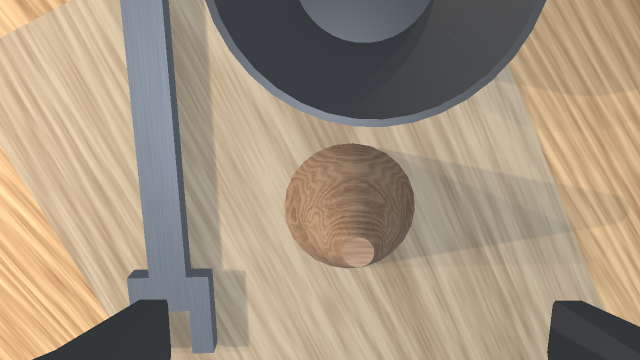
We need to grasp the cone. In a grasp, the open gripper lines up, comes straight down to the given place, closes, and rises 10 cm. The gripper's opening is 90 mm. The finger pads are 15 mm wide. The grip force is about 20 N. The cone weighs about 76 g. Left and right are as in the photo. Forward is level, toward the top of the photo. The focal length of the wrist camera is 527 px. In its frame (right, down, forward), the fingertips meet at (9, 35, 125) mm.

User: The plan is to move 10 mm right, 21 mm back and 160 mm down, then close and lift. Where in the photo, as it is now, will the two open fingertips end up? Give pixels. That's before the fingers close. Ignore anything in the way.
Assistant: (272, 212) and (438, 212)

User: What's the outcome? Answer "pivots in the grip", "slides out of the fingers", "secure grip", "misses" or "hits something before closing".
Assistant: secure grip

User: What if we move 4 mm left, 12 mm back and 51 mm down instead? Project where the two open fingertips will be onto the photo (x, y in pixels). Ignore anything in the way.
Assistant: (202, 281) and (469, 282)

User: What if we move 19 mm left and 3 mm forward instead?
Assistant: (87, 316) and (470, 317)
